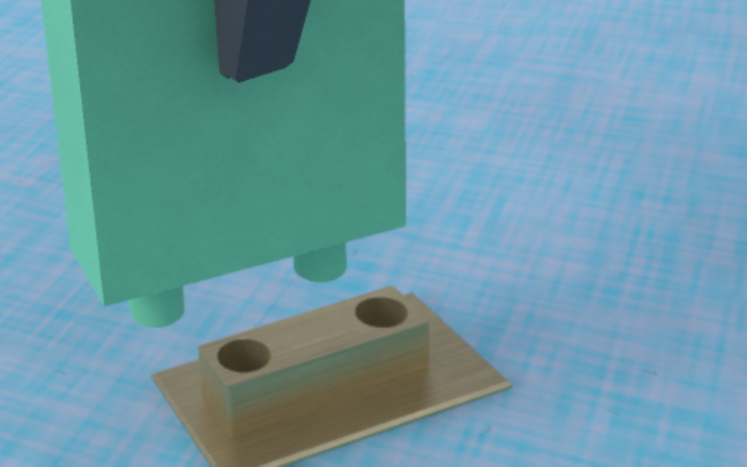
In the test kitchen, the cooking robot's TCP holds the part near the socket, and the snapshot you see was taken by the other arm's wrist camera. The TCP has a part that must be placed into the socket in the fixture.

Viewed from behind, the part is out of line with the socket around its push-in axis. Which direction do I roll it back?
Counterclockwise
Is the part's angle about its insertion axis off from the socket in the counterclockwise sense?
No.
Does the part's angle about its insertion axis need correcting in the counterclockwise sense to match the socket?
Yes.
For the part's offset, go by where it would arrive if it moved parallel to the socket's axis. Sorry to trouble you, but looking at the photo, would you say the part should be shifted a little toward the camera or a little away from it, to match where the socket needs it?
away
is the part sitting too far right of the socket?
no
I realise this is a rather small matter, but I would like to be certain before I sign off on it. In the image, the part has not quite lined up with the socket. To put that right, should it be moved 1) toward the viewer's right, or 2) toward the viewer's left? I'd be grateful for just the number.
1
